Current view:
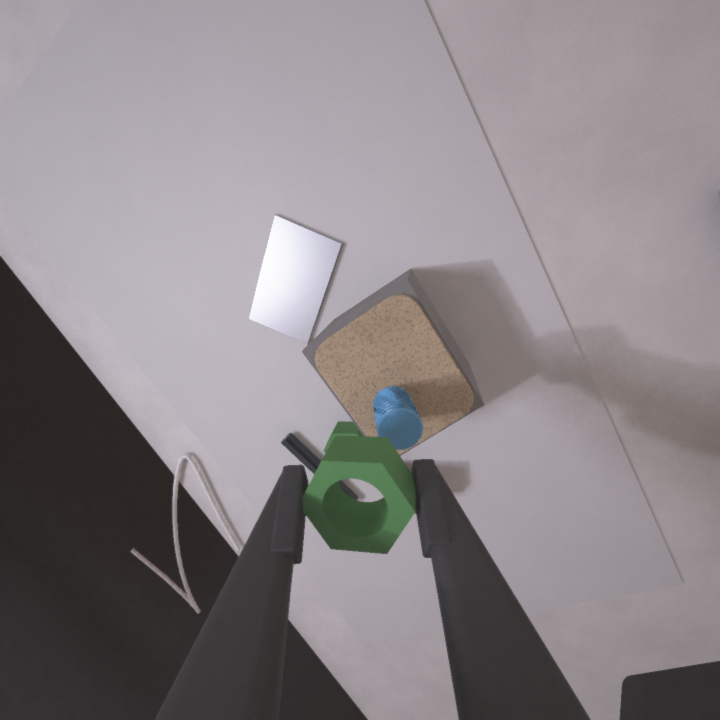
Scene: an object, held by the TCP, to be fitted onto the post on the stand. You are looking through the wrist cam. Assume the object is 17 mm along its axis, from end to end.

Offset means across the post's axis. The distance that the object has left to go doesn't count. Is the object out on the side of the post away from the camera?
Yes
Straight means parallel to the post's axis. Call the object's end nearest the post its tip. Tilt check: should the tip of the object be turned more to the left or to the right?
left
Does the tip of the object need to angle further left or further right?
Further left
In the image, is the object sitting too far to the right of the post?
No
